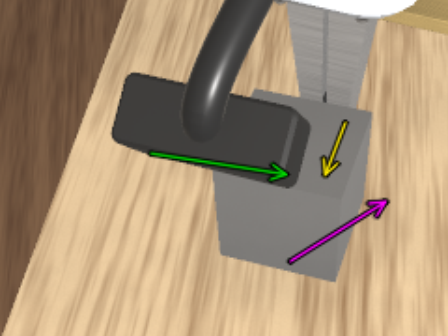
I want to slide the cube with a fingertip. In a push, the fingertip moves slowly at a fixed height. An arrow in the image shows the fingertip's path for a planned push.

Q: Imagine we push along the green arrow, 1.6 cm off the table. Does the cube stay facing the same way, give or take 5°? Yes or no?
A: No
